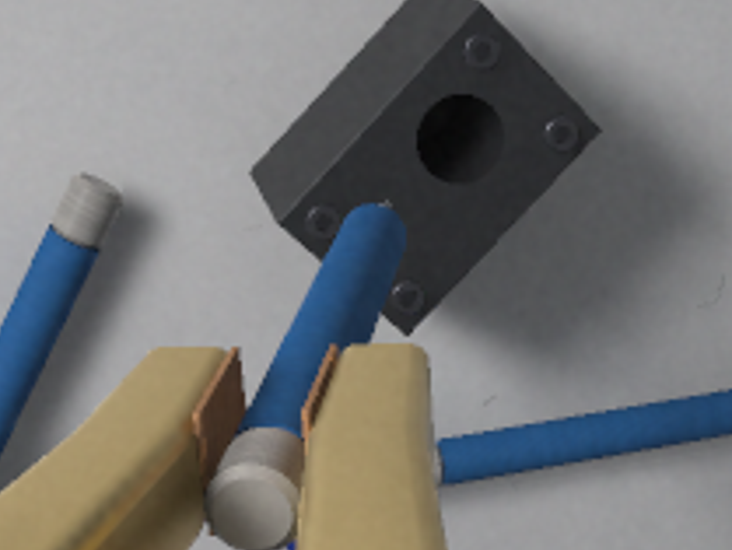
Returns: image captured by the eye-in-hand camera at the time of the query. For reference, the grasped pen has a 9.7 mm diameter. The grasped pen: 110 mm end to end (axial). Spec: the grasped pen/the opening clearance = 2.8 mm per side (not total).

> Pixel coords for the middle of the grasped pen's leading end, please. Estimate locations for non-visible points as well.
[387, 204]
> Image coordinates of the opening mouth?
[460, 139]
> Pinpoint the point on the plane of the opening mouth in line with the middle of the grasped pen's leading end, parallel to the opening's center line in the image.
[364, 174]
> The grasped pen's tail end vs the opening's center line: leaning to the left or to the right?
left
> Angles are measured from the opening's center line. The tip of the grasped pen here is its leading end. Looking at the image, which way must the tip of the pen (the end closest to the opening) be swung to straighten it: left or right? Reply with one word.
left
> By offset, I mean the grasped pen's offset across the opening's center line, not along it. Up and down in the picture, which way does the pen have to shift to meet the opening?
Up
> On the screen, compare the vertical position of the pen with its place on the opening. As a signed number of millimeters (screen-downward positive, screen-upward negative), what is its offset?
+4.7 mm
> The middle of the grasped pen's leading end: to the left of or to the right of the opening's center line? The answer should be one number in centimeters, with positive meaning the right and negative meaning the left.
-1.68
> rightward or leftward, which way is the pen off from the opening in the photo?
leftward
